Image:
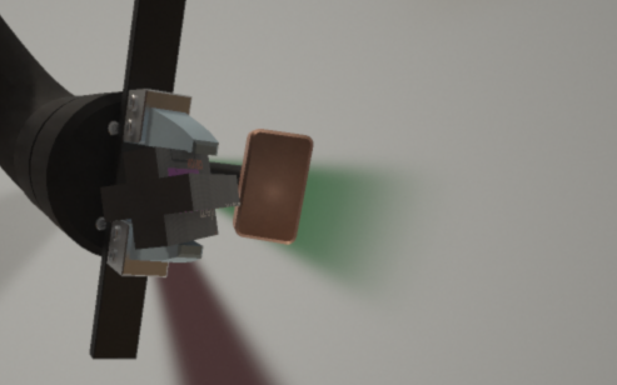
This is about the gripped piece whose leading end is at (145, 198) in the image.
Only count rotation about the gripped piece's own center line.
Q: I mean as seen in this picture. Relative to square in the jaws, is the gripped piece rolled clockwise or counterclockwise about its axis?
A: Counterclockwise
